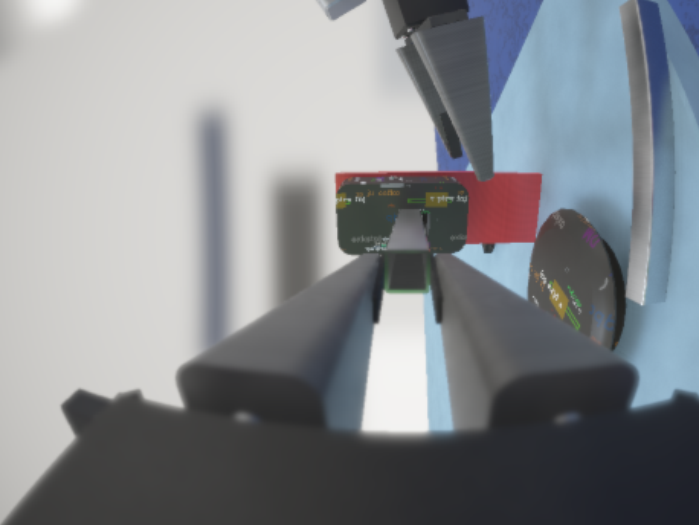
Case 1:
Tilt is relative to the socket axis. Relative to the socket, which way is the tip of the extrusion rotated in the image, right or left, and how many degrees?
Right, 2 degrees
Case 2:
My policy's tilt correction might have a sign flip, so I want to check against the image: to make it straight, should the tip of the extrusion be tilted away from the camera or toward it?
The tip should be tilted toward the camera.
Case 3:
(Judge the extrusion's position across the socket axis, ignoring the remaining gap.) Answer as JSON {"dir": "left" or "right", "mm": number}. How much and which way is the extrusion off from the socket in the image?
{"dir": "left", "mm": 3.4}
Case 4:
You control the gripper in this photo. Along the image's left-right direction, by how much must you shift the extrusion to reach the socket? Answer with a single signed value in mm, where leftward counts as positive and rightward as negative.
-3.4 mm
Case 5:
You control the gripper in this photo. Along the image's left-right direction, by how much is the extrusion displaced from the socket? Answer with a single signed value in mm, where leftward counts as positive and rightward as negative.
+3.4 mm
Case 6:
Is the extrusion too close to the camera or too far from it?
Too close
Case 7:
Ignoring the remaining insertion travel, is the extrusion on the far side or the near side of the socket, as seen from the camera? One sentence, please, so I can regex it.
It is on the near side.
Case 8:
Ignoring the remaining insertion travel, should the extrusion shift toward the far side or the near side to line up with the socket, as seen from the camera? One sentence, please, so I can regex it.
It should shift toward the far side.
